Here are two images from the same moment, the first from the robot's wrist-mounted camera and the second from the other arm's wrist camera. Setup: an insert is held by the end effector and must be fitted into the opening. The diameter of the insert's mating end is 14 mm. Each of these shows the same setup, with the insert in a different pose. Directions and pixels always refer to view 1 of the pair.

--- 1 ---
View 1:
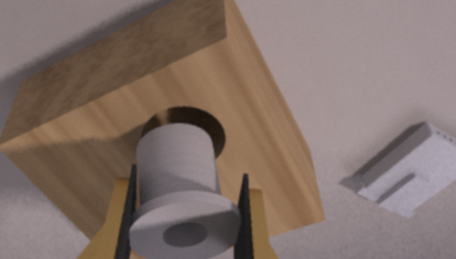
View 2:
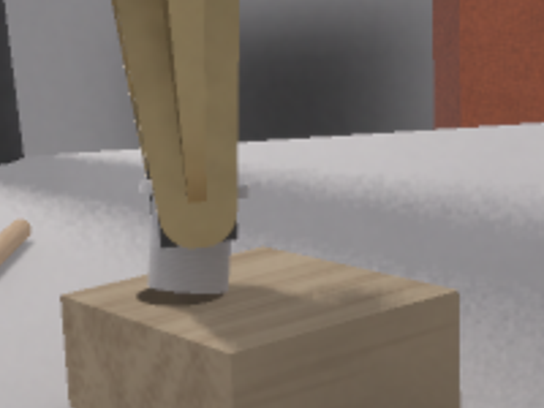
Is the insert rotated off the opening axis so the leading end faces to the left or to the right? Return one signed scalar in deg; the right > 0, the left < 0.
-7.3
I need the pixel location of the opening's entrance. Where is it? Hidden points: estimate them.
(183, 140)
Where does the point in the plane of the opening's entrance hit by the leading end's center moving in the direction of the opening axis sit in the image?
(174, 144)

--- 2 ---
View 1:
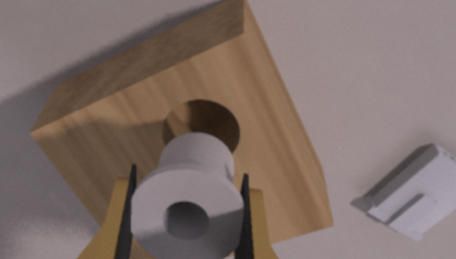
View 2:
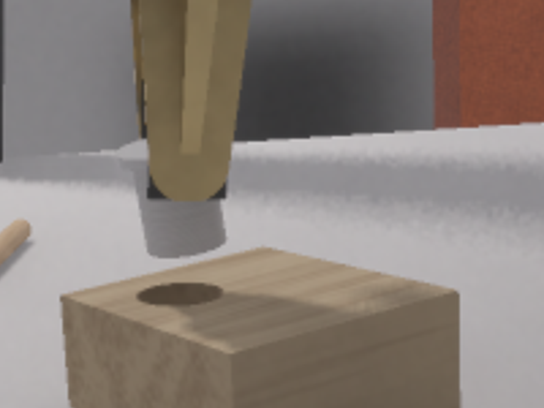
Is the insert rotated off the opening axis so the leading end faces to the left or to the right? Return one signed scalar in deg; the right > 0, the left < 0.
2.4
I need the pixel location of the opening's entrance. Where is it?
(200, 134)
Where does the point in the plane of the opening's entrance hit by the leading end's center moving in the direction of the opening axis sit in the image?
(199, 141)
